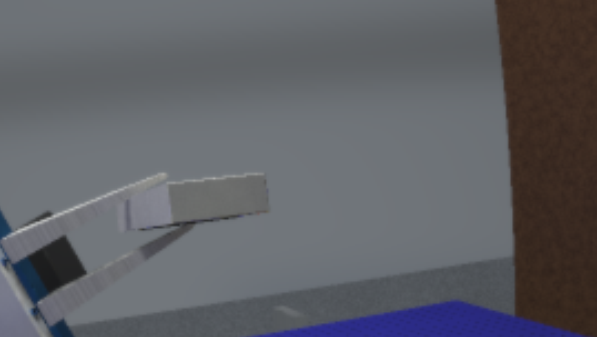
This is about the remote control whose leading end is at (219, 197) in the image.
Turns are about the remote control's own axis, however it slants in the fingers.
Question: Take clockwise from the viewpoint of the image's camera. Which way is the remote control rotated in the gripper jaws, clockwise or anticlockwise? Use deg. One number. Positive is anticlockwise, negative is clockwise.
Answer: -23
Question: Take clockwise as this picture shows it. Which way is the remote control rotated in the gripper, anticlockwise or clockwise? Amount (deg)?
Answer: 23° clockwise
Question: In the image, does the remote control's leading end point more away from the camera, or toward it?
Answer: toward
